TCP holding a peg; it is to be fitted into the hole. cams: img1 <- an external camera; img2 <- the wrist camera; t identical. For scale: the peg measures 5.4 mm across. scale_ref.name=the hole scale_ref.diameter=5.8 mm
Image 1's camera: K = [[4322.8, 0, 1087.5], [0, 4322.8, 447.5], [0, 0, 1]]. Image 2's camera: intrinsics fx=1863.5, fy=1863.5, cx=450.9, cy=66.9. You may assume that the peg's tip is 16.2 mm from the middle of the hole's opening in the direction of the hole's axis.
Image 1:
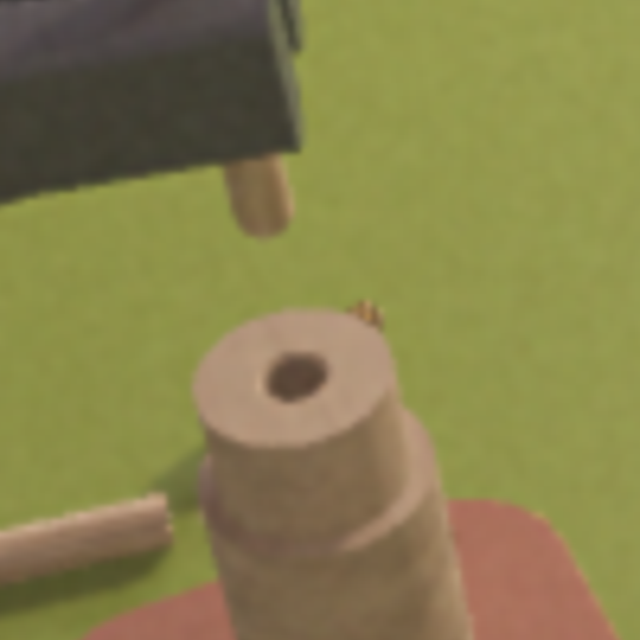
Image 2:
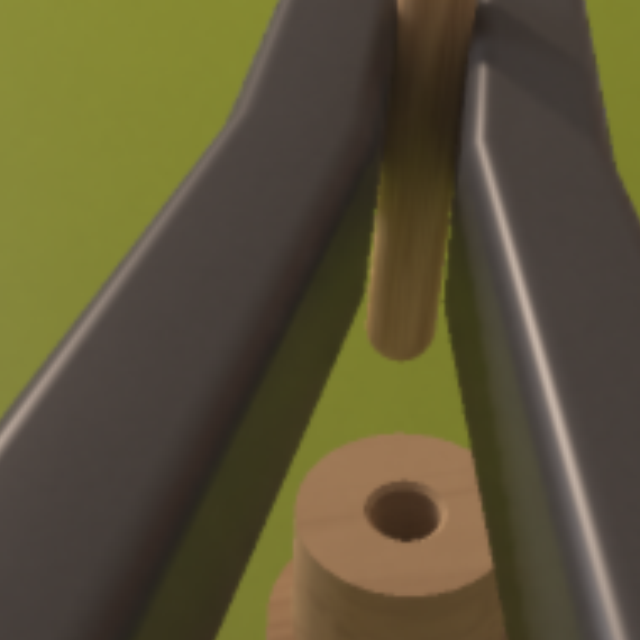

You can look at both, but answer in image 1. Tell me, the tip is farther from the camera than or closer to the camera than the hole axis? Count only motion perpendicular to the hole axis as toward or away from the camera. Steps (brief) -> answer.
Image 1: tip at (268, 231), hole at (293, 376)
Image 2: tip at (398, 352), hole at (406, 510)
Let g be the gap along the axis, d the offset away from image 1's camera, and s the offset to the right in image 1
s ≈ 0.8 mm
In image 1 it looks 13.0 mm out along the axis: 0.74 g + 0.67 d = 13.0
In image 2 it looks -1.6 mm across the axis (right is positive): -0.99 d - 0.15 s = -1.6
Solving: g = 16.2 mm, d = 1.5 mm
=> Farther

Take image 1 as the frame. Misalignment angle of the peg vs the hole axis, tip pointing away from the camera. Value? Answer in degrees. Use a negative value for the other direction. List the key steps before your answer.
Tip at (268, 231)
10 mm back along its center line: (247, 147)
If it were straight, that would be at (248, 145)
The difference has a component of 2.1 px closer to the camera
At about 7.32 px/mm, that's 2.1 / 7.32 = 0.3 mm
Its tail end leans asin(0.3 / 10) = 2° that way, so its tip points farther from the camera
=> 2
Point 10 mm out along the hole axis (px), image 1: (273, 295)
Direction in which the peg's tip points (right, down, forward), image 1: [0.05, 0.69, 0.72]
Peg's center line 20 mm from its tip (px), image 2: (421, 139)
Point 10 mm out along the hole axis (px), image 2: (413, 419)
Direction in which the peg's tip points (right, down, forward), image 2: [-0.10, 0.84, 0.53]
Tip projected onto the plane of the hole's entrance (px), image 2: (387, 503)
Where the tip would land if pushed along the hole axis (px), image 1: (299, 363)
